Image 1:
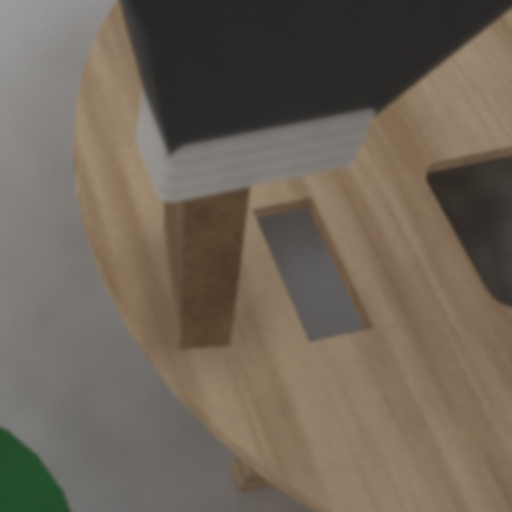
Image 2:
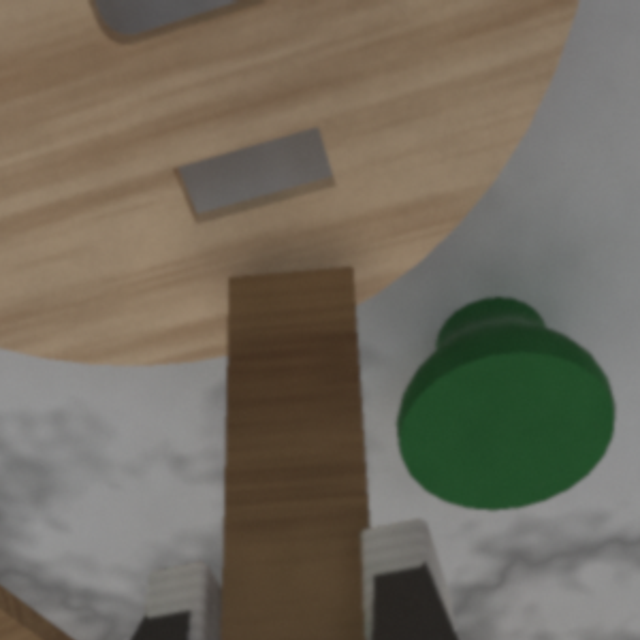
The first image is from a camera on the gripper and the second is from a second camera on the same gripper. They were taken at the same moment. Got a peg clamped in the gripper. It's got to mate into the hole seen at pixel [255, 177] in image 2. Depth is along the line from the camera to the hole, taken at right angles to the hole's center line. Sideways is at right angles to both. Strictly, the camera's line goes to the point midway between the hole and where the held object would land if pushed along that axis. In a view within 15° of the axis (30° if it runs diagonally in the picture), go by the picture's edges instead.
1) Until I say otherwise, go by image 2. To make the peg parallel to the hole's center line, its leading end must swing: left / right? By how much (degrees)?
Right, 1.5°

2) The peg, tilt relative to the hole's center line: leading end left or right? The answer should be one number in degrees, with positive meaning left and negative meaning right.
1.5

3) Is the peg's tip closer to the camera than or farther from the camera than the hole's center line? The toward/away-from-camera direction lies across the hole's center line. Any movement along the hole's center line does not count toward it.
Farther

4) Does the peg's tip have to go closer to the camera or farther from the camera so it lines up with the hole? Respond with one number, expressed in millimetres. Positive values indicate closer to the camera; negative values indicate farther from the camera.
14

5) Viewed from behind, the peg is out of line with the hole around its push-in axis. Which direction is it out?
Clockwise

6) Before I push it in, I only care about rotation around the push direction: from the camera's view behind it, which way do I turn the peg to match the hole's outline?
Counterclockwise

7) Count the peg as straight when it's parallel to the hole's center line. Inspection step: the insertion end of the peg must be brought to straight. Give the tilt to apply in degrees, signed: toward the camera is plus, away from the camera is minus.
-5.8°

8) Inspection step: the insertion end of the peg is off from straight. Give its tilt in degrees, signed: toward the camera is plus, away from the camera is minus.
5.8°
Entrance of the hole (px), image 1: (310, 266)
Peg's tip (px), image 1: (195, 283)
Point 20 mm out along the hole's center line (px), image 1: (352, 172)
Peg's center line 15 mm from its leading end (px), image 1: (199, 217)
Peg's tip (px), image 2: (292, 288)
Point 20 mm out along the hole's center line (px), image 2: (249, 279)
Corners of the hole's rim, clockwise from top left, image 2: (172, 168), (318, 126), (336, 186), (196, 224)
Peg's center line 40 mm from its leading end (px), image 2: (298, 545)
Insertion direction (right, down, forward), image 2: [0.00, -0.79, 0.61]
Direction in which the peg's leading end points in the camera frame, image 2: [-0.02, -0.85, 0.53]
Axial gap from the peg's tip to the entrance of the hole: 2 mm
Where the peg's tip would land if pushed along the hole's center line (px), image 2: (293, 277)
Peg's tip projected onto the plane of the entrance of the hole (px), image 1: (192, 293)
